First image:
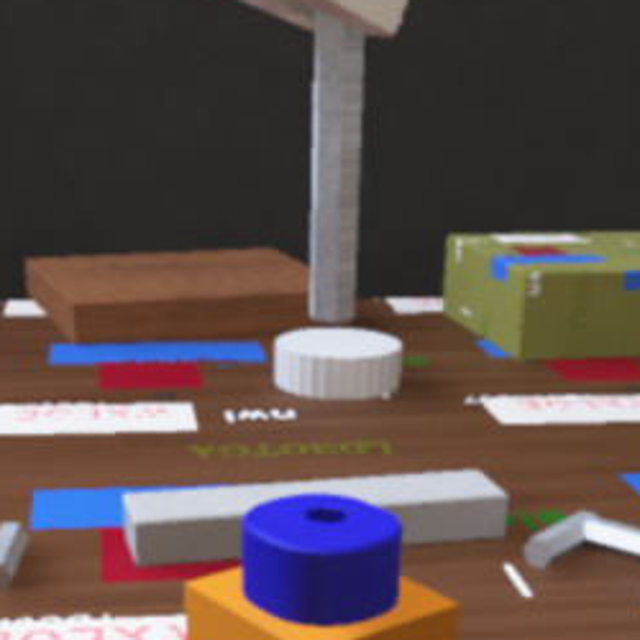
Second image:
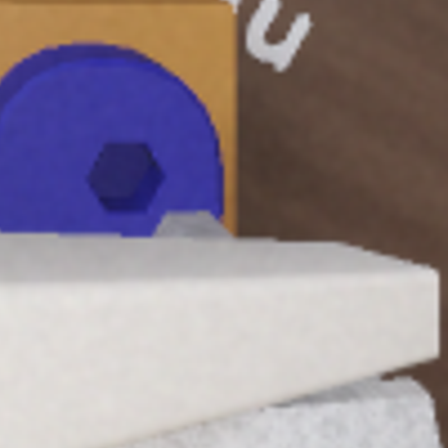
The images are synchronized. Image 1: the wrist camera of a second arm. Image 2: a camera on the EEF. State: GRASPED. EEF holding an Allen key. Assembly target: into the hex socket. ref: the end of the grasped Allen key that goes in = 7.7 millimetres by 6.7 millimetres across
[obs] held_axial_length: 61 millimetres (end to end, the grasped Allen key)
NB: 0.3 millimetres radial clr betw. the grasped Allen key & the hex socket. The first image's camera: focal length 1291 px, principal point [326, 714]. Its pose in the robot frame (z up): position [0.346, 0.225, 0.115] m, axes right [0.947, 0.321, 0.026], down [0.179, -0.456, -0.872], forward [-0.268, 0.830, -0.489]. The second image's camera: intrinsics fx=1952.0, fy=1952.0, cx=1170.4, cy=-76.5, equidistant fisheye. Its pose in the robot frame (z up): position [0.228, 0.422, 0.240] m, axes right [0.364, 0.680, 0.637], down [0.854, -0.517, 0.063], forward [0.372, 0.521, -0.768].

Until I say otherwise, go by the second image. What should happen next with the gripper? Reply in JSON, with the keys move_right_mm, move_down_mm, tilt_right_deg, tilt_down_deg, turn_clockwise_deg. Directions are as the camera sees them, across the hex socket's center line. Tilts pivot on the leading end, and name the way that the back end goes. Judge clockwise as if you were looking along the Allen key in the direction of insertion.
{"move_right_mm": 0.1, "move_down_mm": 0.0, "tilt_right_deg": 0, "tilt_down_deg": 0, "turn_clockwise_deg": 0}
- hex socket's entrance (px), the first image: [326, 514]
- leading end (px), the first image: [331, 319]
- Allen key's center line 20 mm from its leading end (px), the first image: [335, 188]
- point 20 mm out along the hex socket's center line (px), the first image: [329, 402]
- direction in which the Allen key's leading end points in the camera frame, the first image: [-0.03, 0.87, 0.49]
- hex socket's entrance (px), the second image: [127, 178]
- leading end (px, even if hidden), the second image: [186, 248]
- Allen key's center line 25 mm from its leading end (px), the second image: [248, 318]
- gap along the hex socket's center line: 34 mm
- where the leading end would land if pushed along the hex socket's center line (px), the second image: [126, 178]
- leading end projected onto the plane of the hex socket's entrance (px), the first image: [326, 514]
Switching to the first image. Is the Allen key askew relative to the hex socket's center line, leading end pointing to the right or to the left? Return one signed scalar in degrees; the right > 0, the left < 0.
0
